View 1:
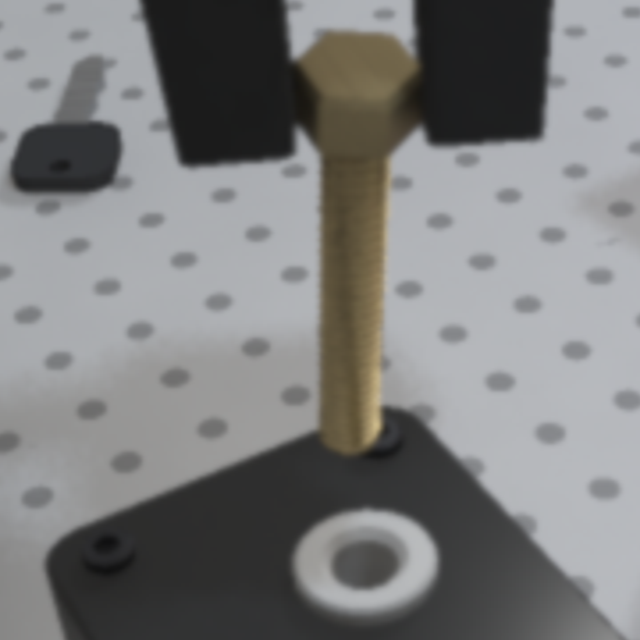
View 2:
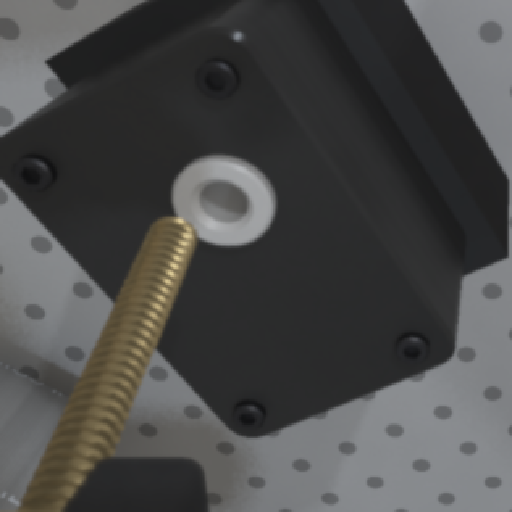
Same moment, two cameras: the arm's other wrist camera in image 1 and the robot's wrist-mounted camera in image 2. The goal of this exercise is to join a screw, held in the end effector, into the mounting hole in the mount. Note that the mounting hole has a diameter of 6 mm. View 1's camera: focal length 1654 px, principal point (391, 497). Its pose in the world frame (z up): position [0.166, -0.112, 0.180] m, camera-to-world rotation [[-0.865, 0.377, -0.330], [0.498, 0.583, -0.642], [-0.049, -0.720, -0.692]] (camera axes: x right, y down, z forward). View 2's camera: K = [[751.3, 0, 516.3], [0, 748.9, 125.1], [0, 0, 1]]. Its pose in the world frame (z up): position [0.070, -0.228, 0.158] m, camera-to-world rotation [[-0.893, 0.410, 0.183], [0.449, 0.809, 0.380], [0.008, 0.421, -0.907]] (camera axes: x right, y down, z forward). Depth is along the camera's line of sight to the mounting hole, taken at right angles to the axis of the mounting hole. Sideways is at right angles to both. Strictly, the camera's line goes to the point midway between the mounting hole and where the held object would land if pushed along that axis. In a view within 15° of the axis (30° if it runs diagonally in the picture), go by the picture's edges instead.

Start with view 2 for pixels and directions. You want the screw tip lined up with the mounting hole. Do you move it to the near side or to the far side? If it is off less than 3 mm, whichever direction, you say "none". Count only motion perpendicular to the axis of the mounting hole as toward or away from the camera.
none
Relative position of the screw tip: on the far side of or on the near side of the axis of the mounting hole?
near side
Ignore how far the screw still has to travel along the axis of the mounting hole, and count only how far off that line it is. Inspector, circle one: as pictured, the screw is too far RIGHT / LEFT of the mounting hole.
Left
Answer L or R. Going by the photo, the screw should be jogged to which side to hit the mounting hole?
R
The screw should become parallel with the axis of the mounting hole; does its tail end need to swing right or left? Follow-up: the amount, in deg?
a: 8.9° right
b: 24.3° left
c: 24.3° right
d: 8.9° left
d
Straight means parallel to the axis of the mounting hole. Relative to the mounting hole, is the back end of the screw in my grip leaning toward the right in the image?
Yes
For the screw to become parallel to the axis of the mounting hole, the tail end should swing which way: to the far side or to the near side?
near side
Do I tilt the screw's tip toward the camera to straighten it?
No.
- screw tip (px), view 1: (348, 433)
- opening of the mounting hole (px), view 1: (364, 558)
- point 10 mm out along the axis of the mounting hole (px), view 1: (356, 472)
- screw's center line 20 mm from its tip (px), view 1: (352, 256)
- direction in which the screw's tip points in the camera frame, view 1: [-0.04, 0.61, 0.79]
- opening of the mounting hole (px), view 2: (221, 205)
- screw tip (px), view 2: (175, 232)
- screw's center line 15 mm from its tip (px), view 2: (127, 343)
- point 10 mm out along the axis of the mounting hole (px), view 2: (190, 252)
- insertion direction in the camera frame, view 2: [-0.01, -0.42, 0.91]
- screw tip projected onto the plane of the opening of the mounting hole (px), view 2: (212, 181)
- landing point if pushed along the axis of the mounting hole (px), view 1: (356, 530)
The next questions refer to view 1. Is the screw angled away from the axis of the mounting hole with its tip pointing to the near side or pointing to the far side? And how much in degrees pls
8.9° to the far side
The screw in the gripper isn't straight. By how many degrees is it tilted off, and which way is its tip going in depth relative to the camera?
8.9°, tip away from the camera
